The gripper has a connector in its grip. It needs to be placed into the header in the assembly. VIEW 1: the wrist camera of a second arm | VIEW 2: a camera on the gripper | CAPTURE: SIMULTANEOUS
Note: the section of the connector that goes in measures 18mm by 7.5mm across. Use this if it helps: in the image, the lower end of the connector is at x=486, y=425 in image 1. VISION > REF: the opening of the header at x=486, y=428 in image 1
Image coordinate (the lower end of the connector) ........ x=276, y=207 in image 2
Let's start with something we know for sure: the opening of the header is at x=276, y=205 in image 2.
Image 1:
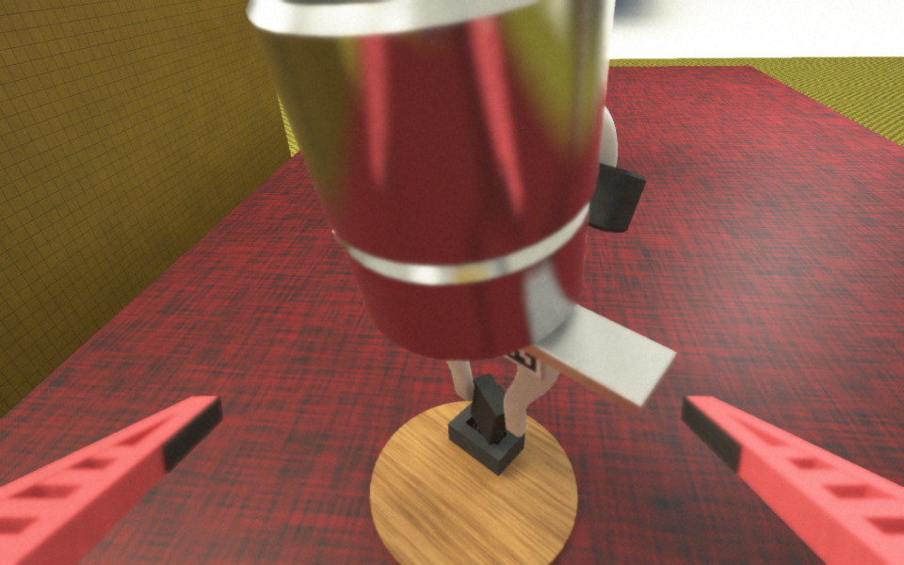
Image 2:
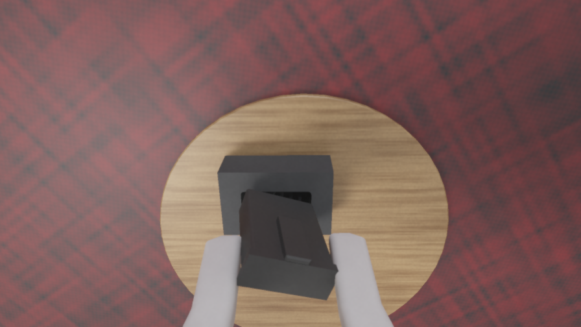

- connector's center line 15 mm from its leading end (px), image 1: x=490, y=407
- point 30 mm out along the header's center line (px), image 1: x=486, y=381
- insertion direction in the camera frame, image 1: [0.03, 0.82, 0.57]
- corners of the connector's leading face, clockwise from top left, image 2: x=247, y=187, x=312, y=203, x=302, y=226, x=238, y=212
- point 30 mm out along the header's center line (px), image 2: x=268, y=286
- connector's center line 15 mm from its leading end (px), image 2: x=283, y=244
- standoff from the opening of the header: 1.6 mm
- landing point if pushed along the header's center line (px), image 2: x=276, y=204
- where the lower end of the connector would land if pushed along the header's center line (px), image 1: x=486, y=428
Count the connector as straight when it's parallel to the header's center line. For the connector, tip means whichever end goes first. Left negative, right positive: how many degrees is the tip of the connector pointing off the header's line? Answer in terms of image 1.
-6°
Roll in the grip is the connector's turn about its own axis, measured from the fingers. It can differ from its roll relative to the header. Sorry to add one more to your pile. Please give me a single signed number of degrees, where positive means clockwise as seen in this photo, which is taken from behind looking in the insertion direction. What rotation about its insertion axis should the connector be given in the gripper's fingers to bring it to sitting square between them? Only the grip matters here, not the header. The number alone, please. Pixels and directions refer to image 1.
-21
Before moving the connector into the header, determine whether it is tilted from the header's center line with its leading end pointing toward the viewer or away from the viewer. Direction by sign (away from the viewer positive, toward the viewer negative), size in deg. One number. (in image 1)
+8
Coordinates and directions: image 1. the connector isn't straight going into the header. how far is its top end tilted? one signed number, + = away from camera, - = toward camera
-8°
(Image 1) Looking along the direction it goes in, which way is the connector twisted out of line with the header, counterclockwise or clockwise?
It's twisted 21° clockwise out of line.
